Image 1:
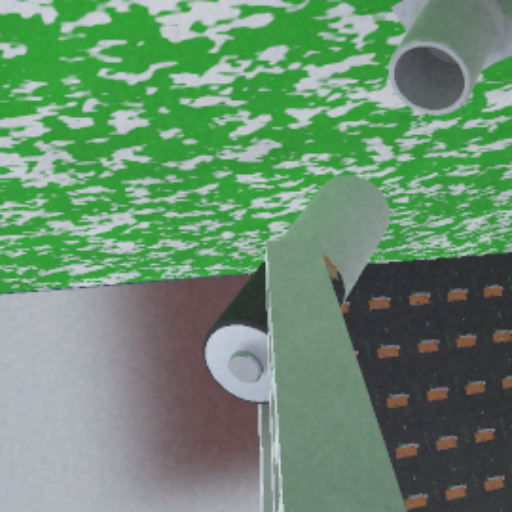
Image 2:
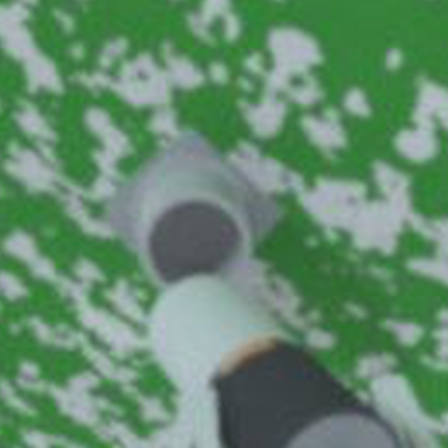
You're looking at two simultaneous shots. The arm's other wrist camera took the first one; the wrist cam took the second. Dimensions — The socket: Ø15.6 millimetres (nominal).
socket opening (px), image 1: (428, 78)
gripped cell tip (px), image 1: (352, 210)
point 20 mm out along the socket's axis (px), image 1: (398, 131)
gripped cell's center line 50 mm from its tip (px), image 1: (247, 364)
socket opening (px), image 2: (196, 247)
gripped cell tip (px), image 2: (200, 328)
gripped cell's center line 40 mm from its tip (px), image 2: (303, 439)
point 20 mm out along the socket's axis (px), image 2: (197, 278)
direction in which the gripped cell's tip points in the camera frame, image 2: [-0.33, -0.33, 0.88]
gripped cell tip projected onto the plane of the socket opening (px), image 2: (195, 245)
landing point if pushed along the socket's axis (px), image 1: (428, 78)
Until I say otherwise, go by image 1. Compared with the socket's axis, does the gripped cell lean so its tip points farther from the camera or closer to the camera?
farther
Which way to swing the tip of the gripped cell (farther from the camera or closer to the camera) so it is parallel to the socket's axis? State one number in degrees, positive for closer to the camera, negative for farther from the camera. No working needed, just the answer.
14
